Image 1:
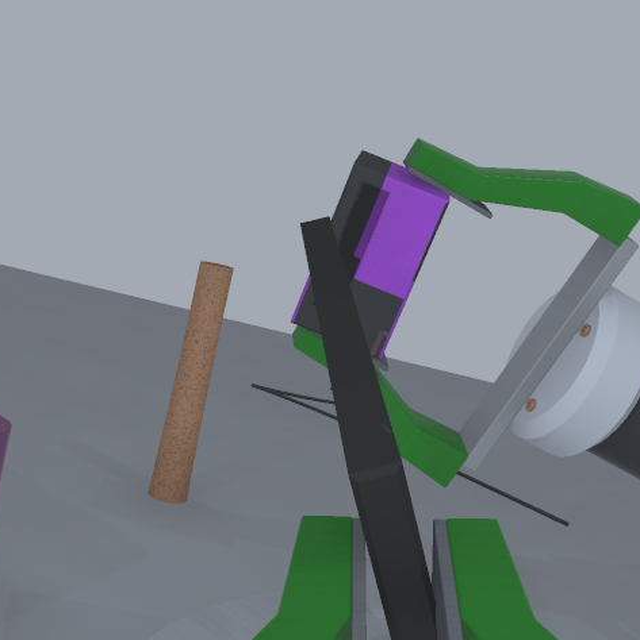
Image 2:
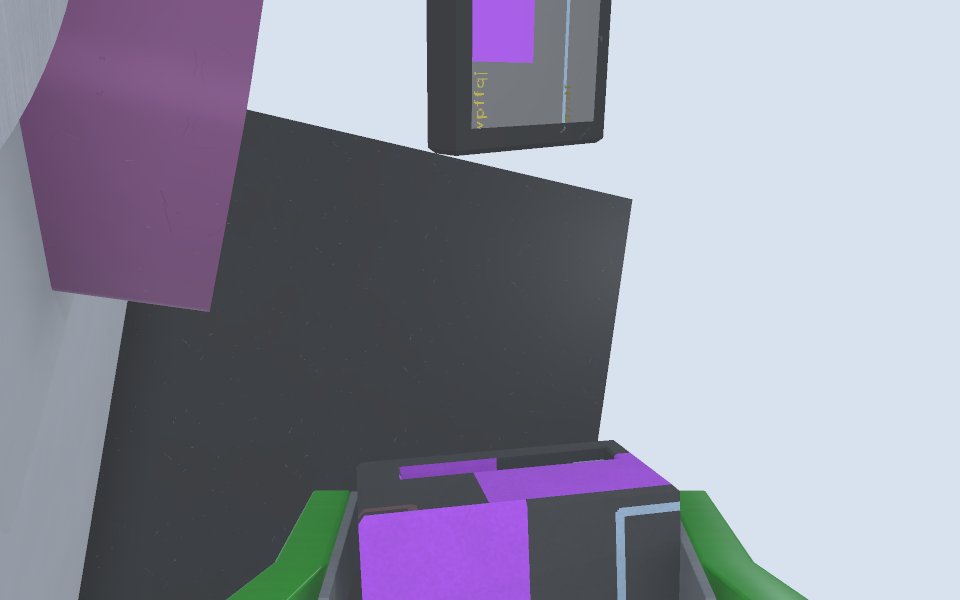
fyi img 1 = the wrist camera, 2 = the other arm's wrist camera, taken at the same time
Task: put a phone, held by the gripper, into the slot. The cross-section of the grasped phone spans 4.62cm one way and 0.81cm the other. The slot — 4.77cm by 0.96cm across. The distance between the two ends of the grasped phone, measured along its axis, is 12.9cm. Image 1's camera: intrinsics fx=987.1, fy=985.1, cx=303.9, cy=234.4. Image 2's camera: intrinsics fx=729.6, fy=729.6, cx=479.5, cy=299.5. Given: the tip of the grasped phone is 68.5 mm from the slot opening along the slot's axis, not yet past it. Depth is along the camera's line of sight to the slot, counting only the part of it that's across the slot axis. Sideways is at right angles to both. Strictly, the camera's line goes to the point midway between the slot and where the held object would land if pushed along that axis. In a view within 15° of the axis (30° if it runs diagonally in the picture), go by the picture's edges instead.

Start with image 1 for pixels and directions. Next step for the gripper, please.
Swing the phone's back end 13° left, pivoting on its tip. Twist it 34° clockwise, as seen from its back end. Move the phone 0.8 mm left and 5.3 mm farther from the camera. Then guide it straight in.

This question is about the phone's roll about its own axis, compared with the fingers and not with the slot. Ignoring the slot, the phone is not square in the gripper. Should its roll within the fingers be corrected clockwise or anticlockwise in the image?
Clockwise

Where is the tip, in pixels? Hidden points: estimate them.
(333, 295)

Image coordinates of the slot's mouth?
(350, 250)

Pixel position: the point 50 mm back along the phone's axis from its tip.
(352, 374)

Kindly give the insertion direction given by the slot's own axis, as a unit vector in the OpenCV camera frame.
[0.15, -0.23, 0.96]

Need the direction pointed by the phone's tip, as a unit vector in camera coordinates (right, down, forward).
[-0.06, -0.30, 0.95]

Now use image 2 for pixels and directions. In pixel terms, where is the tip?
(522, 147)

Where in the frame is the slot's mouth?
(508, 461)

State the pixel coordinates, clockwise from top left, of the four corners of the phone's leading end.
(435, 153), (575, 140), (596, 142), (456, 156)

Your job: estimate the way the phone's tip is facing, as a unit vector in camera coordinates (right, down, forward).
[-0.01, 0.95, 0.30]

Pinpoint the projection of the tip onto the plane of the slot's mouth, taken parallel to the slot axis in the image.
(532, 460)

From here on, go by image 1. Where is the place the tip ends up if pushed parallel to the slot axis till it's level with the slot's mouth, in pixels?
(358, 237)

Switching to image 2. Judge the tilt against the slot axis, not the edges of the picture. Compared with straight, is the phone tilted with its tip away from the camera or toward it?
It's tilted with its tip away from the camera.

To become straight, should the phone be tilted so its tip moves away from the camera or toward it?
It should be tilted so its tip moves toward the camera.

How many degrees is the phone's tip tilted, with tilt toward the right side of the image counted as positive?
-3°
